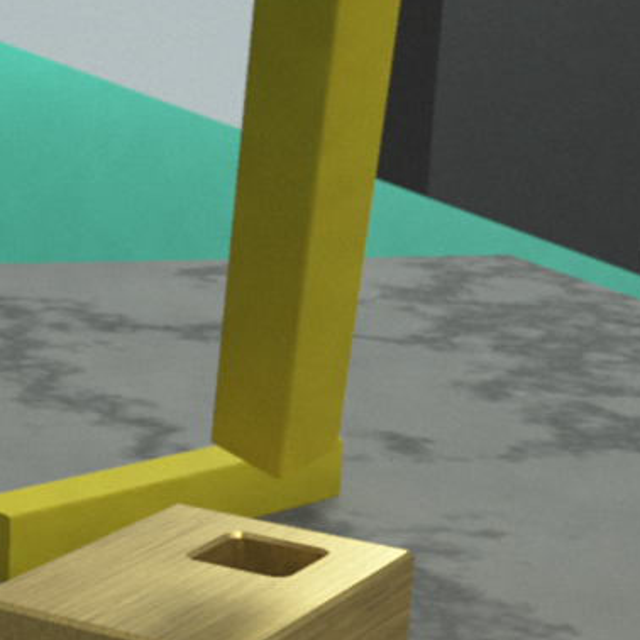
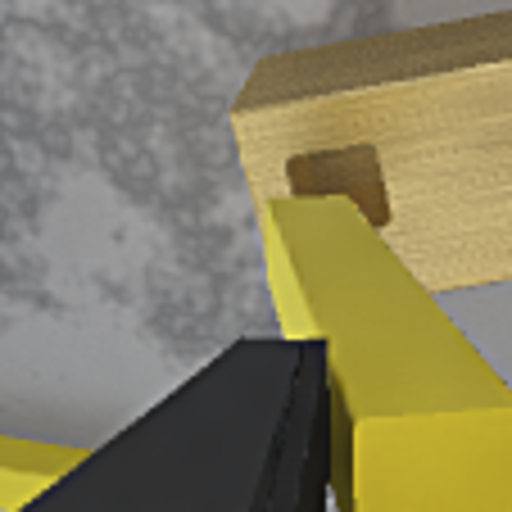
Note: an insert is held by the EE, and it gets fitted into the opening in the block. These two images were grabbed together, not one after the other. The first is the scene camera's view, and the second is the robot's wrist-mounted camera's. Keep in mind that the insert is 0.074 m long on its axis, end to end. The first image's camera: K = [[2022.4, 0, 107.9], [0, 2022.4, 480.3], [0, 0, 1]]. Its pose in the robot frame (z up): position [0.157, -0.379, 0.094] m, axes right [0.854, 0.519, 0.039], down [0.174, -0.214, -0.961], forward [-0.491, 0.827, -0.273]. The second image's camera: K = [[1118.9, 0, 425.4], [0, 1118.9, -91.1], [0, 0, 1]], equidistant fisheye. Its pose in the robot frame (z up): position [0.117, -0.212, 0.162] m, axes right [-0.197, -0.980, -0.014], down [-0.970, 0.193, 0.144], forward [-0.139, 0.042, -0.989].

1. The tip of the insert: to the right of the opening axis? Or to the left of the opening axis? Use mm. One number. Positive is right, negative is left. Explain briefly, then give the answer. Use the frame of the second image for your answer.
Leading end at [308, 237], opening at [340, 193]
Gap along the axis ≈ 11.9 mm
Pushed straight in, it lands at [318, 199]
Its miss has a component of 19.6 px left
Scale that way ≈ 7.66 px/mm
Offset = 19.6 / 7.66 = 2.6 mm
Final answer: -2.6
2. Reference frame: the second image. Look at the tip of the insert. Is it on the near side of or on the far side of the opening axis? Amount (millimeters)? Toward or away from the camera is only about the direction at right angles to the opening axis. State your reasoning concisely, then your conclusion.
The second image: leading end at [308, 237], opening at [340, 193]
The first image: leading end at [274, 443], opening at [258, 553]
Let g be the gap along the axis, d the offset away from the second image's camera, and s the offset to the right in the second image
s ≈ -2.6 mm
In the second image it looks 6.1 mm out along the axis: 0.4 g + 0.92 d + 0.02 s = 6.1
In the first image it looks 12.2 mm out along the axis: 0.95 g + 0.24 d - 0.19 s = 12.2
Solving: g = 11.9 mm, d = 1.5 mm
Final answer: far side, 1.5 mm
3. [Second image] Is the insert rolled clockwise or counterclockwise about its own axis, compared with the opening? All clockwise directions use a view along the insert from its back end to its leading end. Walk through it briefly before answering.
Across its leading end, its midline runs from [265, 238] to [350, 236]
Matched to the opening, that would run from [267, 247] to [349, 227]
So it's rolled about 13° clockwise
Final answer: clockwise
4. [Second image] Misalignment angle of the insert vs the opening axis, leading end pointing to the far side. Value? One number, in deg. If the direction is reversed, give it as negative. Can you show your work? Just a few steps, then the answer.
Leading end at [308, 237]
50 mm back along its center line: [374, 366]
If it were straight, that would be at [241, 489]
The difference has a component of 133.6 px to the near side
At about 9.89 px/mm, that's 133.6 / 9.89 = 13.5 mm
Its back end leans asin(13.5 / 50) = 16° that way, so its leading end points to the far side
Final answer: 16
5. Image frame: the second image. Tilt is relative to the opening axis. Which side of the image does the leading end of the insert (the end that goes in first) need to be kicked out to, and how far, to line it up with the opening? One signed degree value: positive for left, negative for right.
-9°
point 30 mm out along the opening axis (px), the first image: [274, 284]
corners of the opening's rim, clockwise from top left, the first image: [185, 556], [235, 531], [329, 550], [282, 577]
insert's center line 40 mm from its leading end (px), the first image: [314, 103]
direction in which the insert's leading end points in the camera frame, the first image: [-0.05, 0.83, 0.56]
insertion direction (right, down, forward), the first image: [-0.04, 0.96, 0.27]
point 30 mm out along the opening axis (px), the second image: [316, 302]
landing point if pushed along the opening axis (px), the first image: [267, 546]
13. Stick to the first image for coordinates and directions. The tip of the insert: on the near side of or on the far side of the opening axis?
far side
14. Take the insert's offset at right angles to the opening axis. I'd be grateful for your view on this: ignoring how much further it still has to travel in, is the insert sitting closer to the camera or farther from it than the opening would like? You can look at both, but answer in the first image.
farther
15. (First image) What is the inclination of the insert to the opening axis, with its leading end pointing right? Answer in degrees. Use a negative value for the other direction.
-3
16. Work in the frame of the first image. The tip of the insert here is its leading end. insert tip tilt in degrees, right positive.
-3
